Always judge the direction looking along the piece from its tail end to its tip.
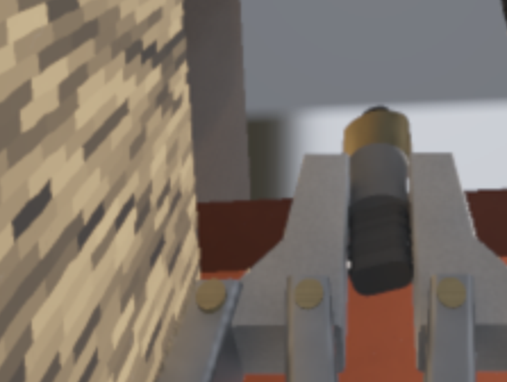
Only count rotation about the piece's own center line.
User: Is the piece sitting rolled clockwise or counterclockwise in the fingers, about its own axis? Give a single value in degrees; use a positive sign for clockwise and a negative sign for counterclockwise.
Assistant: -16.2
